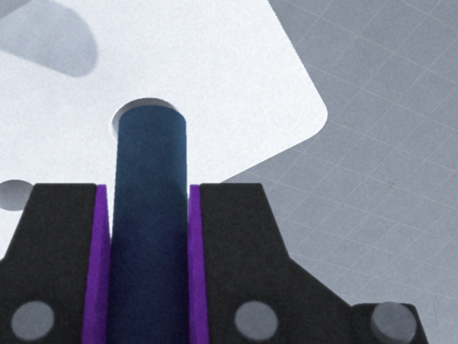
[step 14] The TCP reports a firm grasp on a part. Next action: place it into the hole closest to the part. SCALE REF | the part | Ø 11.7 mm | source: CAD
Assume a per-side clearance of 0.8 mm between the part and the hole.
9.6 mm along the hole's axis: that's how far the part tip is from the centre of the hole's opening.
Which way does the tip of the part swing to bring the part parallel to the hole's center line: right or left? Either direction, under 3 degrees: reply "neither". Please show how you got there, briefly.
Tip at (152, 124)
30 mm back along its center line: (148, 300)
If it were straight, that would be at (183, 271)
The difference has a component of 40.9 px left
At about 7.18 px/mm, that's 40.9 / 7.18 = 5.7 mm
Its tail end leans asin(5.7 / 30) = 11° that way, so its tip points right
Answer: Left
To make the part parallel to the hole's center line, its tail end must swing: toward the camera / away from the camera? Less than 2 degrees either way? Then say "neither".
Toward
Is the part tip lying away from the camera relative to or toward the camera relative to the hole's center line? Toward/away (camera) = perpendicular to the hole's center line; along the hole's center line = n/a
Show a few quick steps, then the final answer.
Tip at (152, 124), hole at (145, 125)
Gap along the axis ≈ 9.6 mm
Pushed straight in, it lands at (145, 89)
Its miss has a component of 35.6 px toward the camera
Scale that way ≈ 4.04 px/mm
Offset = 35.6 / 4.04 = 8.8 mm
Answer: Toward
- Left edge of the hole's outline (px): (111, 132)
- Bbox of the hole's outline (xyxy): [111, 99, 179, 150]
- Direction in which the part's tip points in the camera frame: [0.01, -0.79, 0.61]
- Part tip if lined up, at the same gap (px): (152, 161)
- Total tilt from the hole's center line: 18 degrees
